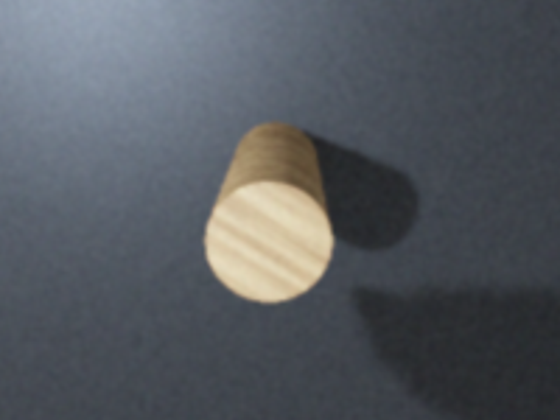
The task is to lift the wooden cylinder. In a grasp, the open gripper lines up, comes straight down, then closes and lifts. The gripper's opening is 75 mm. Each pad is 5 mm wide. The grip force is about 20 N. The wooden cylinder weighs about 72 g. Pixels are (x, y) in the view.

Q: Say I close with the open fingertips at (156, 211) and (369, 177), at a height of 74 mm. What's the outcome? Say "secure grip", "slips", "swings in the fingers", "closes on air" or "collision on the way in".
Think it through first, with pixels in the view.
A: Way in: clear.
The fingers overlap it by 38 mm from their tips.
Width at the pads: 36 mm
Once gripped, the pads press on it head-on.
Weight: about 72 g
Center of mass: (273, 194), 6 mm horizontally from the middle of where it's gripped
The pads can hold that.
Answer: secure grip
